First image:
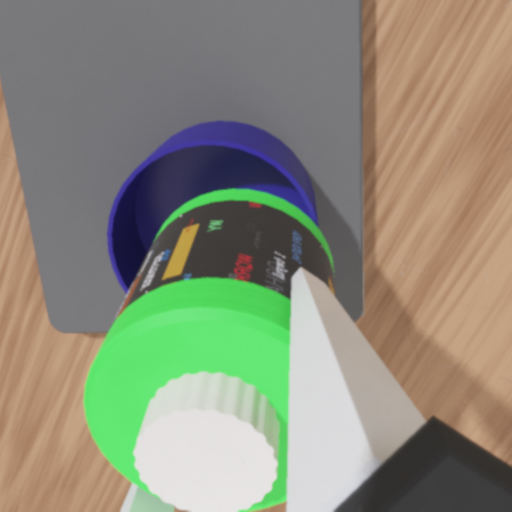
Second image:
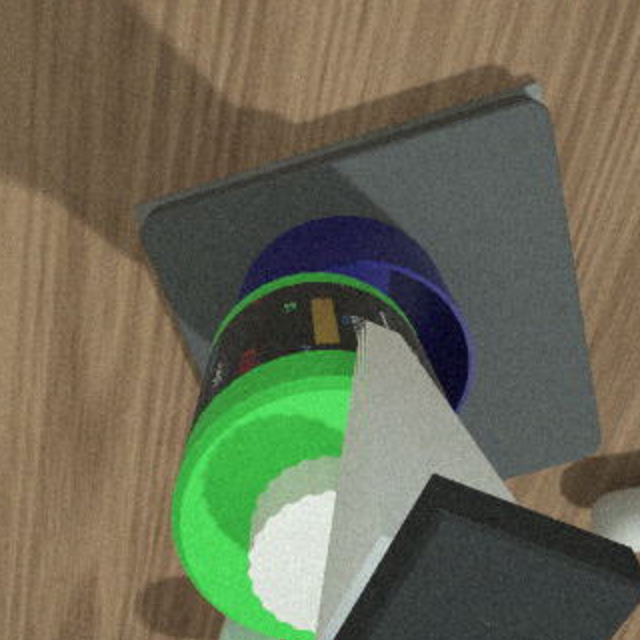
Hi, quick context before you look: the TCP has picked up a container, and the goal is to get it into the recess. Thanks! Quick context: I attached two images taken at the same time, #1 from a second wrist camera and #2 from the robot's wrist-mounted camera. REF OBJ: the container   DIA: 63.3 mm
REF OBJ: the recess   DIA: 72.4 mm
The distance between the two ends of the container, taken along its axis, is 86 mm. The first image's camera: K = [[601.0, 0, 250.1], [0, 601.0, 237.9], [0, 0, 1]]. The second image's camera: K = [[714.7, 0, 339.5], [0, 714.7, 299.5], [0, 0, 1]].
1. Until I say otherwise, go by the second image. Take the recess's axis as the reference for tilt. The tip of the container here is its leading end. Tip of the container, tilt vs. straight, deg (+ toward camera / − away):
-6°

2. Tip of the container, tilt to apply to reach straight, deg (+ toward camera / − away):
6°

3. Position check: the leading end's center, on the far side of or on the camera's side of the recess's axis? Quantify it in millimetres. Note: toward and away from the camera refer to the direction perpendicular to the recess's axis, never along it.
camera's side, 6 mm

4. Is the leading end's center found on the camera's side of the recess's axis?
yes
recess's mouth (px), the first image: [212, 246]
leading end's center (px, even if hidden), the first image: [241, 272]
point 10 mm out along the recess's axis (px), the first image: [209, 257]
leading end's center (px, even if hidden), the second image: [316, 372]
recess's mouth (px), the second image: [353, 374]
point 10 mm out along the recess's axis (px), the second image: [357, 391]
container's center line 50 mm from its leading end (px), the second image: [324, 461]
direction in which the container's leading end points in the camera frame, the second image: [-0.07, -0.31, 0.95]
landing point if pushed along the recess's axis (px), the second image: [315, 363]
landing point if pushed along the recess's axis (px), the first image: [242, 265]
